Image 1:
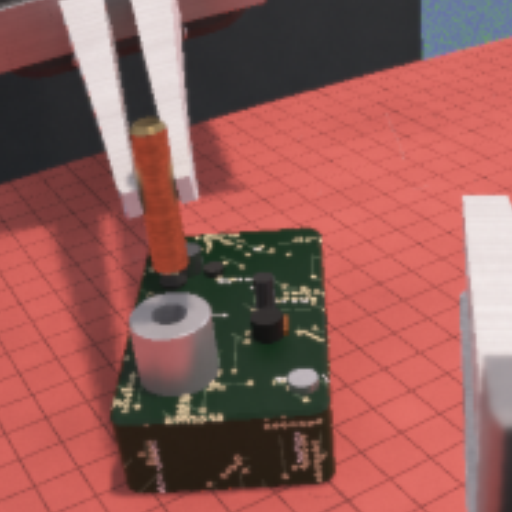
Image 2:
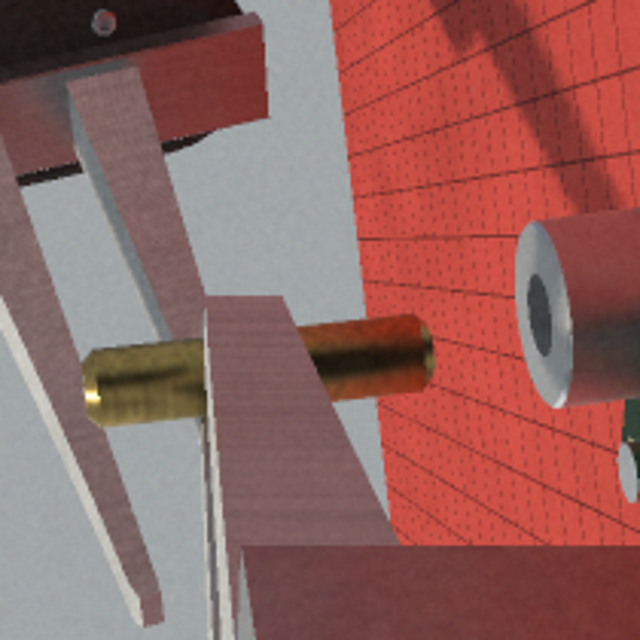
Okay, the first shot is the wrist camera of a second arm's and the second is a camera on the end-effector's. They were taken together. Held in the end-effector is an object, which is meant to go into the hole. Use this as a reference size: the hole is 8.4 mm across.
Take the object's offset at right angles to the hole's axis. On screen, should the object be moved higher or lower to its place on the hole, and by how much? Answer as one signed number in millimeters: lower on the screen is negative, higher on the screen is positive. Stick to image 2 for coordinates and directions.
+2 mm
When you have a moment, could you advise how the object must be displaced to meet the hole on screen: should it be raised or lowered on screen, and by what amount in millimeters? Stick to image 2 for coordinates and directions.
Raised, 2 mm
